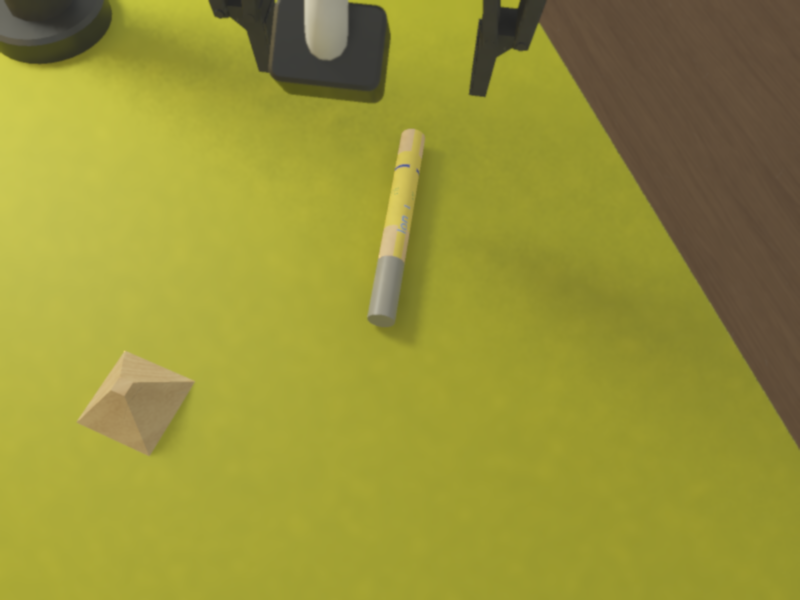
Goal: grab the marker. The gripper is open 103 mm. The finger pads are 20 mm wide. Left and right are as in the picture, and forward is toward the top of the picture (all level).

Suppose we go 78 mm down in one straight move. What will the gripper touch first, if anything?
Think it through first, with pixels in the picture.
Path of the gripper's tip: [374, 71] to [376, 164]
Height above the table: 101 mm to 23 mm
Nothing is in the way.
Answer: Nothing
